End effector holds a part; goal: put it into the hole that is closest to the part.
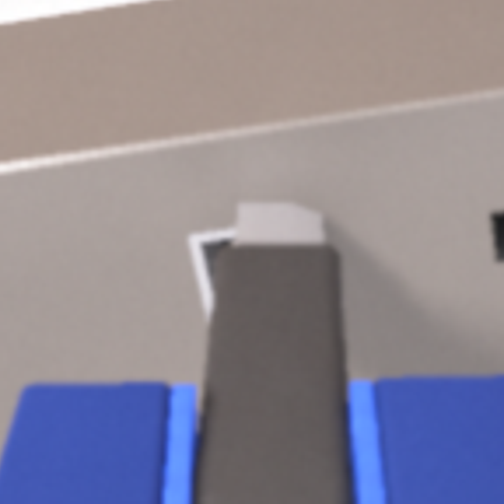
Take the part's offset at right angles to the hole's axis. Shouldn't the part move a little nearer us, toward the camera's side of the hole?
No

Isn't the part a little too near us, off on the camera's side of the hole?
Yes

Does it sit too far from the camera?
No.

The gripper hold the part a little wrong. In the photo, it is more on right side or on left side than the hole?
Right side

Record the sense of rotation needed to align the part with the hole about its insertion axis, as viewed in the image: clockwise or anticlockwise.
anticlockwise

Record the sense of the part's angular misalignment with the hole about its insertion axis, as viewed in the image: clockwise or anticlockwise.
clockwise

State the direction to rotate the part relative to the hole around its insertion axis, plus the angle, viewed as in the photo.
counterclockwise, 9°

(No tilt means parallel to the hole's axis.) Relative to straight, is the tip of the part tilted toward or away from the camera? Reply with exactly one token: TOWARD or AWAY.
AWAY
